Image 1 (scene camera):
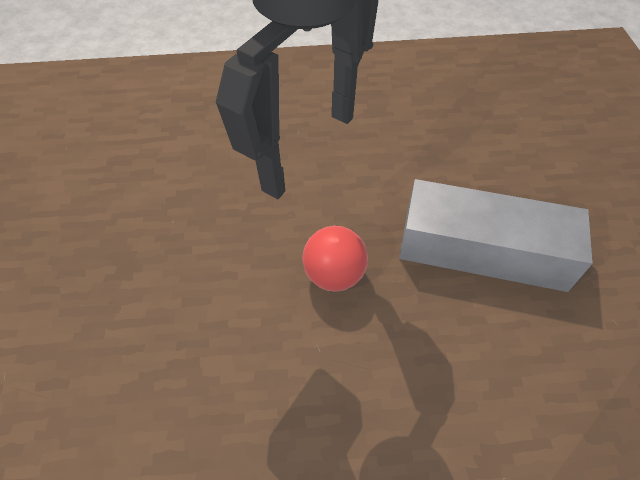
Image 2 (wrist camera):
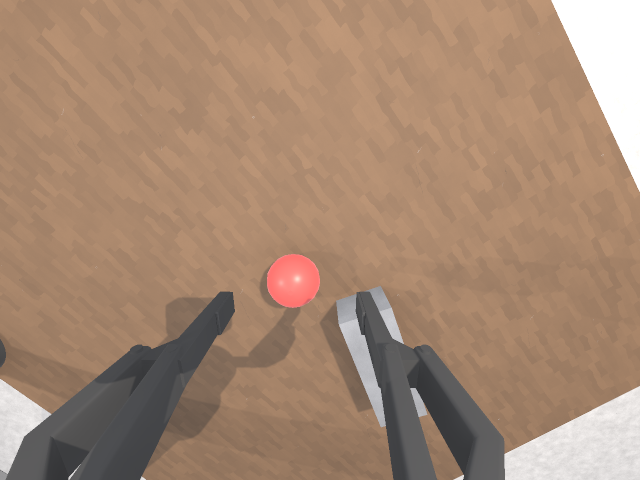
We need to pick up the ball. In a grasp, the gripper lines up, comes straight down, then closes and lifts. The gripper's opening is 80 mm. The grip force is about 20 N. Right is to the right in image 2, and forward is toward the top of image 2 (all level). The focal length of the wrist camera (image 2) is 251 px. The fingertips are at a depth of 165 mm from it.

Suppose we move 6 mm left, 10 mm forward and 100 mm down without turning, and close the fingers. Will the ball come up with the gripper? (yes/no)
no

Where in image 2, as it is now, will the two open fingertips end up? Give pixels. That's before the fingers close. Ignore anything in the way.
[259, 242] and [337, 242]
